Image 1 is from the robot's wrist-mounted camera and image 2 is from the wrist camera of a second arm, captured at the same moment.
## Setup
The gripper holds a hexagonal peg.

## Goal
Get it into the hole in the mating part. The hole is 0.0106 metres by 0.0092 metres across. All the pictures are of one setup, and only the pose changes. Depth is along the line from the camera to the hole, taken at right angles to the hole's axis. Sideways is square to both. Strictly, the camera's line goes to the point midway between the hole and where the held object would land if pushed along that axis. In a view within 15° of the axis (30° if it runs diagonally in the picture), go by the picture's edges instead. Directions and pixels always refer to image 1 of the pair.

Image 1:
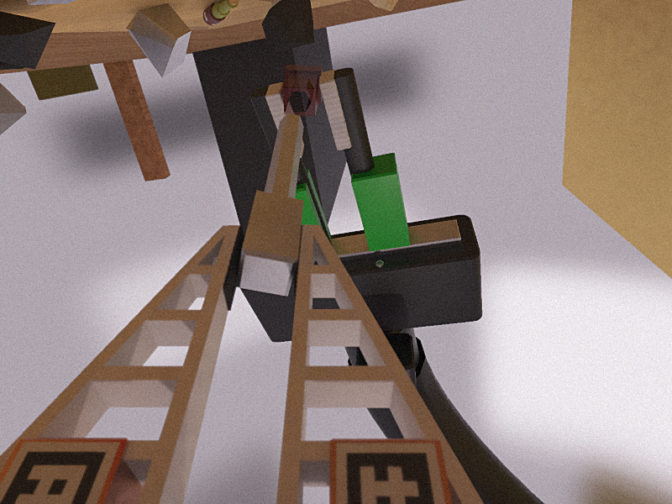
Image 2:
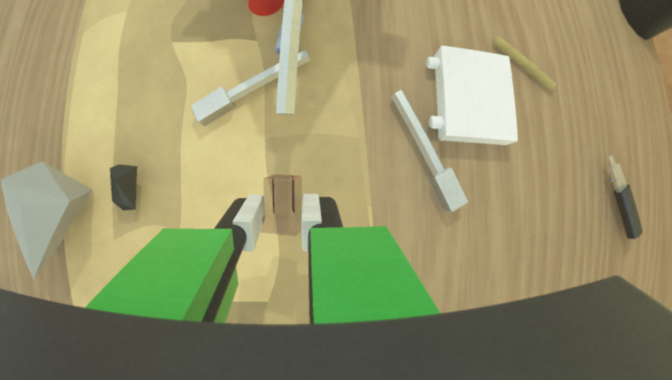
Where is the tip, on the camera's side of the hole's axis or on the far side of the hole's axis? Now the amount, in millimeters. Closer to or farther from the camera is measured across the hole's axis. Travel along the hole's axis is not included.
Camera's side, 2.5 mm

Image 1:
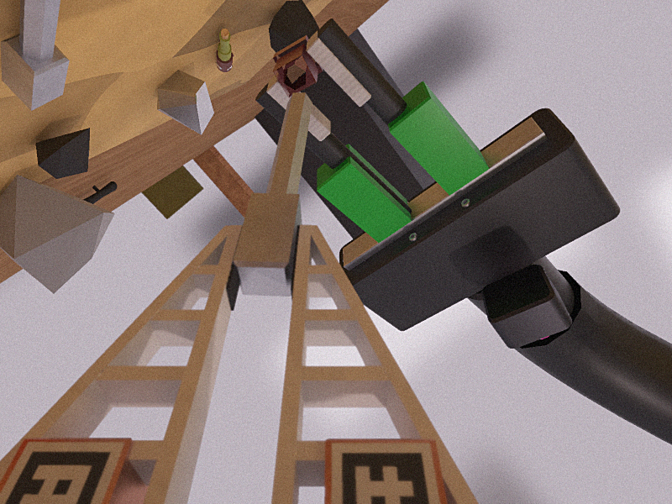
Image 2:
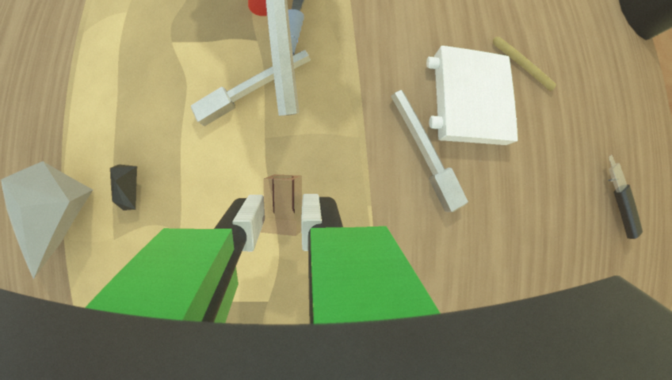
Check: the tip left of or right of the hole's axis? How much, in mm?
Right, 4.2 mm

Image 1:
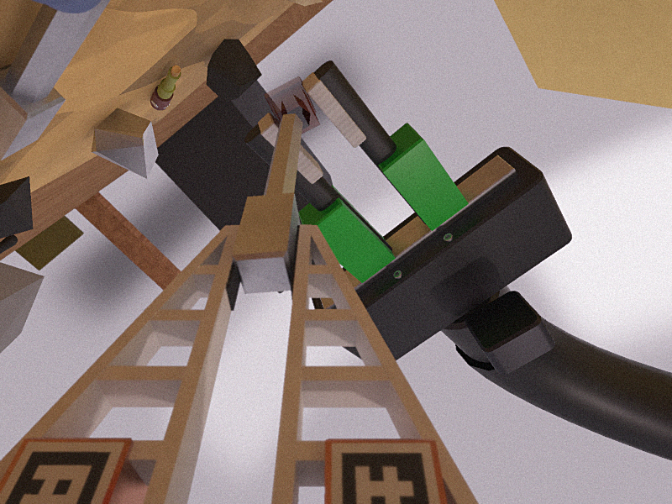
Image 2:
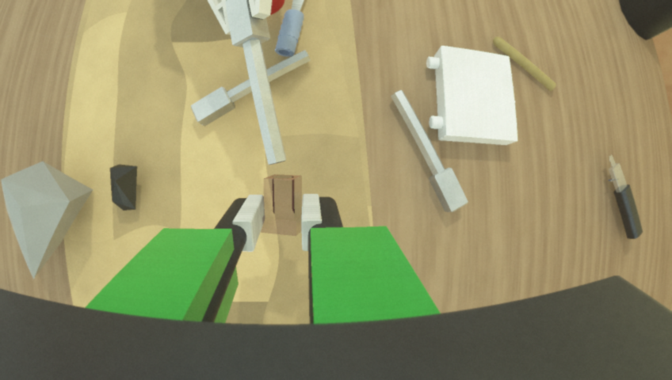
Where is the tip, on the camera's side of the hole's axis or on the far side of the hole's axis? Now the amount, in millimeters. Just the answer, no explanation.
Camera's side, 2.1 mm
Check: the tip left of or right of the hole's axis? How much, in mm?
Left, 3.3 mm

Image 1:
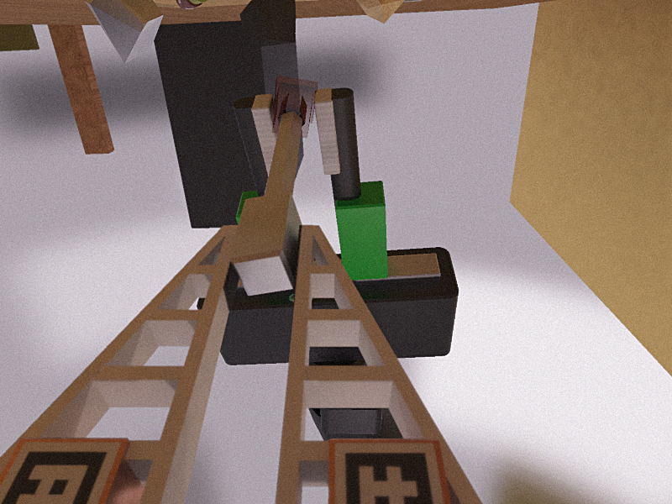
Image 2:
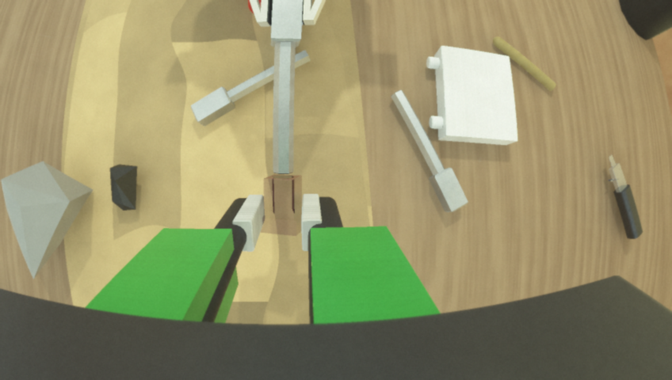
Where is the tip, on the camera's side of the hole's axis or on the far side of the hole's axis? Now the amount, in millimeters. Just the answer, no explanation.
Camera's side, 0.6 mm
